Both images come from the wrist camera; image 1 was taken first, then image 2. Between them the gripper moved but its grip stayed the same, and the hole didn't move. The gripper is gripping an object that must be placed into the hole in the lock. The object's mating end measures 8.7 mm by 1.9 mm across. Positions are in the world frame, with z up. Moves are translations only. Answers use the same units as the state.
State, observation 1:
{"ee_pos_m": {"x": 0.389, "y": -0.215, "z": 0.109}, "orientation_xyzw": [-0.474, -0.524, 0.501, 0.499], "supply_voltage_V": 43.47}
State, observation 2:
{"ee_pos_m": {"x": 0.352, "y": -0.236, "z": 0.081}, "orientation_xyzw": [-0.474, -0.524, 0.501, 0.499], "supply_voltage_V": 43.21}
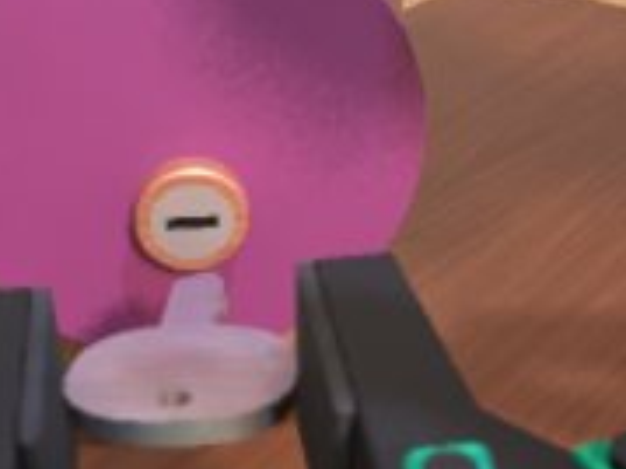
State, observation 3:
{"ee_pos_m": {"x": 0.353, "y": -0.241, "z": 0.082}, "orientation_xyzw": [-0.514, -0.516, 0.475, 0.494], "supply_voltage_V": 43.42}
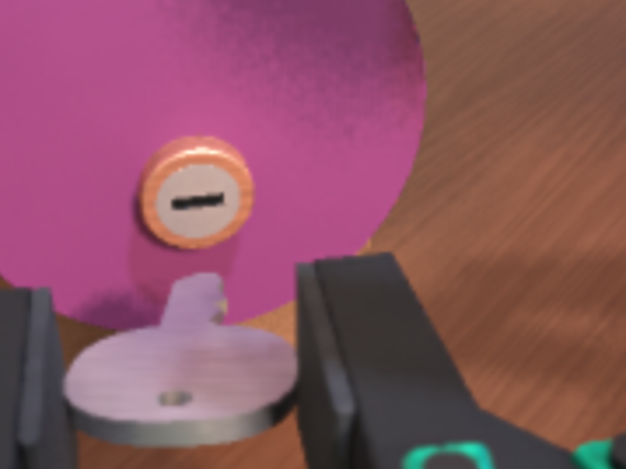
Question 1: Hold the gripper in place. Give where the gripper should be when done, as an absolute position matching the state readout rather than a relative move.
{"x": 0.353, "y": -0.241, "z": 0.082}
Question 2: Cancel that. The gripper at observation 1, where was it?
{"x": 0.389, "y": -0.215, "z": 0.109}
